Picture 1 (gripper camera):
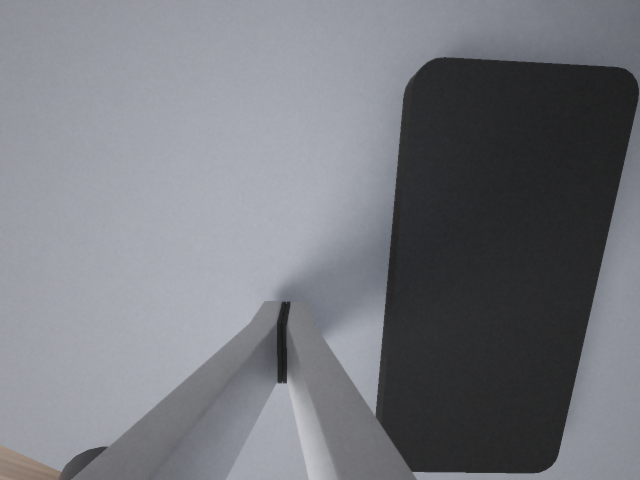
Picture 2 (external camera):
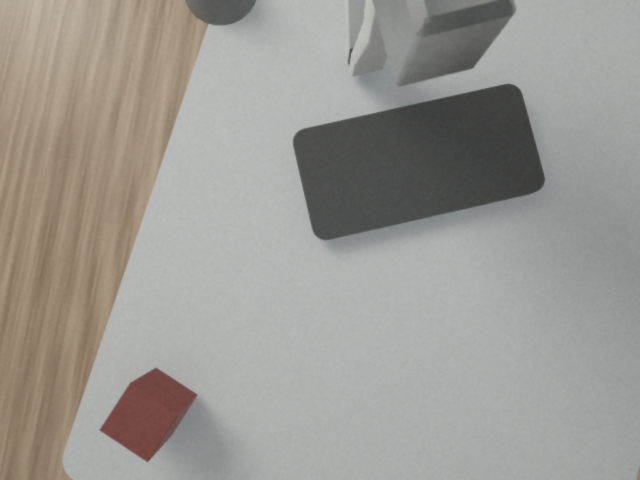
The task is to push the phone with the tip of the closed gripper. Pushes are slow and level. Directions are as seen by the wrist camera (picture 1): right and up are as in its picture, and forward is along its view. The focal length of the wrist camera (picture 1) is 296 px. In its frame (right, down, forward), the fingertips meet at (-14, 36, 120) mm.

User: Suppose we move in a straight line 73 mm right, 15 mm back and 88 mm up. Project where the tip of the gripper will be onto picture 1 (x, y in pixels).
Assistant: (485, 93)

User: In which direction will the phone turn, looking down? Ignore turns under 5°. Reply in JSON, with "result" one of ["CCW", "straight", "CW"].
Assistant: {"result": "CW"}
